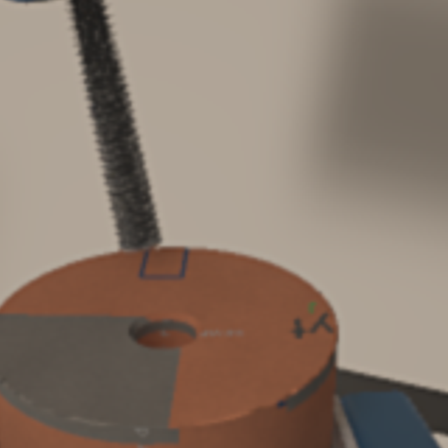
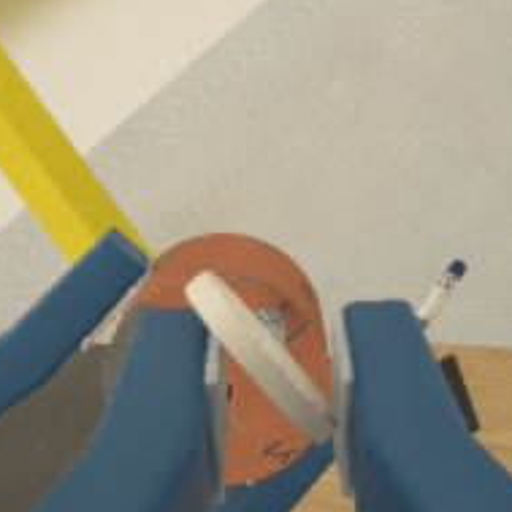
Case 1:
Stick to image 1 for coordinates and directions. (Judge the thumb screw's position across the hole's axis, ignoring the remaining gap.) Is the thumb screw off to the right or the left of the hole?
It's off to the left.

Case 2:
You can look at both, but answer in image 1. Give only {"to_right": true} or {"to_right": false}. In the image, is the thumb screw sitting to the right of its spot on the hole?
{"to_right": false}

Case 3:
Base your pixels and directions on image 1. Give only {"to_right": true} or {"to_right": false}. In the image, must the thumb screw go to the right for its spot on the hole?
{"to_right": true}

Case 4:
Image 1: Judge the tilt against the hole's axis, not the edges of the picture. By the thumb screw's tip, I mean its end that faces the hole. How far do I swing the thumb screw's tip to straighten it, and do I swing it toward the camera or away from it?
10.0°, away from the camera

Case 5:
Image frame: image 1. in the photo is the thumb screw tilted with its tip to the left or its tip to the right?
right

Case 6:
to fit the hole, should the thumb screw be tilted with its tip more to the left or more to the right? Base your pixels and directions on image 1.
left

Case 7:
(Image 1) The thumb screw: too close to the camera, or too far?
Too far

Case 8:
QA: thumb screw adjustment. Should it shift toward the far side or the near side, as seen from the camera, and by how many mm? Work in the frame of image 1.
Near side, 17 mm
